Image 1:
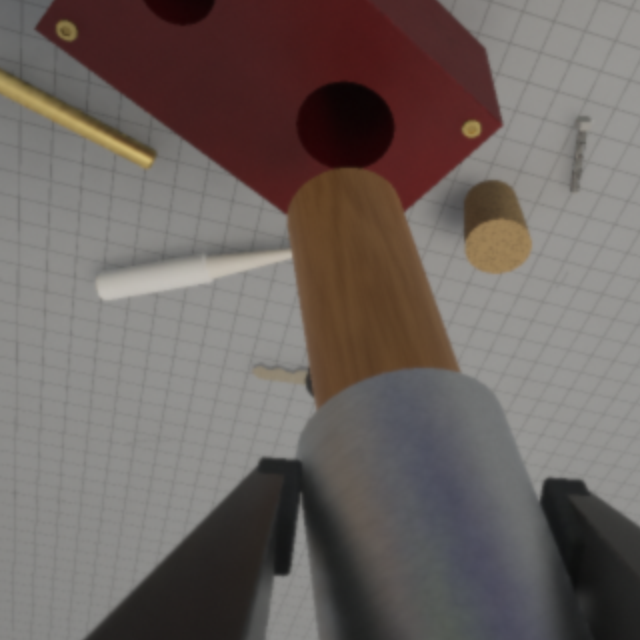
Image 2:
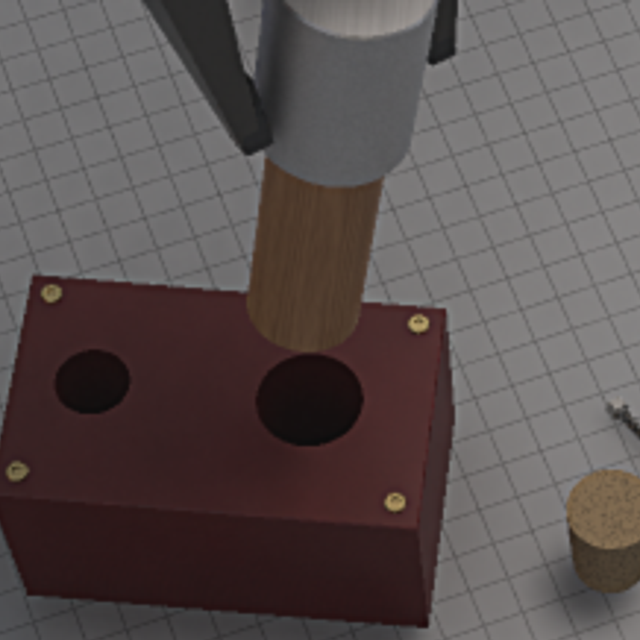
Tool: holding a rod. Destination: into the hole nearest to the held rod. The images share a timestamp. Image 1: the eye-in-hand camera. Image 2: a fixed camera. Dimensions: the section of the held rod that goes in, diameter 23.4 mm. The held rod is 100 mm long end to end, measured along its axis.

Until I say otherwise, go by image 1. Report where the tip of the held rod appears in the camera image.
[344, 217]
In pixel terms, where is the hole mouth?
[345, 127]
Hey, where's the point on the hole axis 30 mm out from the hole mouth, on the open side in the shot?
[338, 193]
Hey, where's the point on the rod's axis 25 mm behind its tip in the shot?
[365, 297]
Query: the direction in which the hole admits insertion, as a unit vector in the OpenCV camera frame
[0.00, -0.62, 0.79]
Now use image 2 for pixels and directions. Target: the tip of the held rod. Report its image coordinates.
[303, 306]
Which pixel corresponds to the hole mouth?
[309, 399]
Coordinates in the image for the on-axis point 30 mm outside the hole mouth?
[297, 327]
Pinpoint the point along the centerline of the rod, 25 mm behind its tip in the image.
[315, 231]
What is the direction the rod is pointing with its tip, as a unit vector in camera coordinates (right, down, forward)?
[-0.21, 0.49, 0.85]
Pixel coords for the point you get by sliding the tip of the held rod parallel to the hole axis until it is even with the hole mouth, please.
[318, 398]
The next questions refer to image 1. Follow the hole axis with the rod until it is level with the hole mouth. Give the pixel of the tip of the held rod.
[352, 130]
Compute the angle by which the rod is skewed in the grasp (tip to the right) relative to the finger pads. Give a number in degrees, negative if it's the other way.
-11
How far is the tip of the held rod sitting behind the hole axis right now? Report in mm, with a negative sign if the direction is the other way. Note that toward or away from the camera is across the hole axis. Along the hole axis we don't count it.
1
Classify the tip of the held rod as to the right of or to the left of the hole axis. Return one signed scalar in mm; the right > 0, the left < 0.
2
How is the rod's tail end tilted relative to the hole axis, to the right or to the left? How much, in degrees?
Right, 11 degrees
